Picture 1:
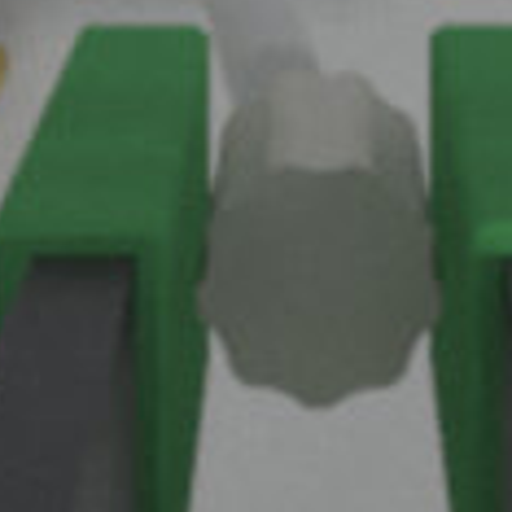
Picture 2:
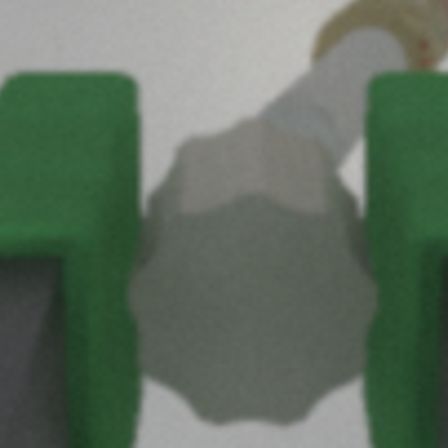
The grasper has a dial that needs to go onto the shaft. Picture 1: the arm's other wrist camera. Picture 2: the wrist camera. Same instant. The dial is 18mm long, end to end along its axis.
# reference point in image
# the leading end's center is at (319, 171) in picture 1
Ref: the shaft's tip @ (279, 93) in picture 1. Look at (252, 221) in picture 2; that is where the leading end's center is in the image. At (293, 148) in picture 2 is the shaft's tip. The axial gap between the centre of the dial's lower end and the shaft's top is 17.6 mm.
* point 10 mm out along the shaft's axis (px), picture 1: (299, 151)
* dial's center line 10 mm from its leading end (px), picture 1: (319, 230)
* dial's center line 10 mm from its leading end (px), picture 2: (252, 269)
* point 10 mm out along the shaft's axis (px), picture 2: (273, 171)
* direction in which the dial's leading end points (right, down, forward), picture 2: [0.00, -0.20, 0.98]
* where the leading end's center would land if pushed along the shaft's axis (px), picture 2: (290, 175)
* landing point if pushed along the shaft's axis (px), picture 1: (281, 67)
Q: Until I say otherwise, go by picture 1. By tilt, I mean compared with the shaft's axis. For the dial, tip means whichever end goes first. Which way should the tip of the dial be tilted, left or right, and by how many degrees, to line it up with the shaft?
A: Left, 8 degrees
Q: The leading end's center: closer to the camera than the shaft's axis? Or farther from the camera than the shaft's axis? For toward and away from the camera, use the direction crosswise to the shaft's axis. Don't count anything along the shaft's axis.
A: closer
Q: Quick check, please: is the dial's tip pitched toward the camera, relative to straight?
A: No
